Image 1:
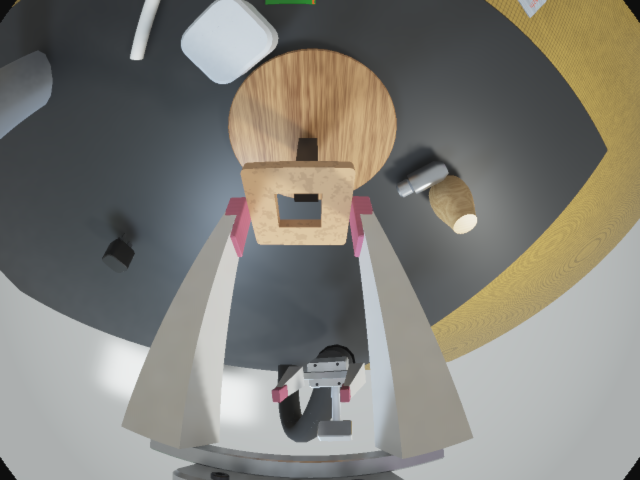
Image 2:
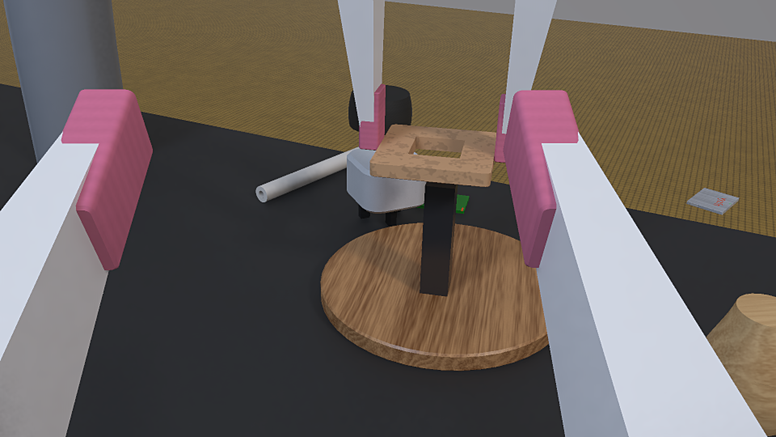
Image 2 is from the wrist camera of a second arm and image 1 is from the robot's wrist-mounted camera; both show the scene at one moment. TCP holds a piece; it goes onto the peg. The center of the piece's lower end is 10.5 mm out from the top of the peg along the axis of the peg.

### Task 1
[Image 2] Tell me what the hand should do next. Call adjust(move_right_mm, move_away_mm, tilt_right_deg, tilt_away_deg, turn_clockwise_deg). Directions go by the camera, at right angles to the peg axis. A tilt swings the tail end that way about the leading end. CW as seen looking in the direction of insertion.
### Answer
adjust(3.1, -0.8, 0, 0, 0)
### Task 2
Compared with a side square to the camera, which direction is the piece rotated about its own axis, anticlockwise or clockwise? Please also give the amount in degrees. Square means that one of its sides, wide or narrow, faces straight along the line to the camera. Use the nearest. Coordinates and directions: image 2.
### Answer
Clockwise, 6.8 deg
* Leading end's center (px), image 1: (299, 203)
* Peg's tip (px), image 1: (306, 192)
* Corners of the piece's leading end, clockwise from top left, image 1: (242, 162), (354, 161), (344, 237), (259, 236)
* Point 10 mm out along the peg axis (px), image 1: (305, 203)
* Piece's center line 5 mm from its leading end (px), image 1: (299, 209)
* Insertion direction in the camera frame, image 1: [-0.02, -0.75, 0.66]
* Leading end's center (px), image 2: (436, 159)
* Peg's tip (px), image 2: (441, 181)
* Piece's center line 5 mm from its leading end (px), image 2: (437, 149)
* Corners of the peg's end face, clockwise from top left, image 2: (429, 174), (458, 176), (455, 188), (424, 185)
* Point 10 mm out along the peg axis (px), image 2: (443, 161)
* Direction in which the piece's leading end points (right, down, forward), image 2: [-0.02, 0.89, 0.45]
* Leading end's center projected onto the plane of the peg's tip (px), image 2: (435, 180)
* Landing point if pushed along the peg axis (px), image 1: (300, 191)
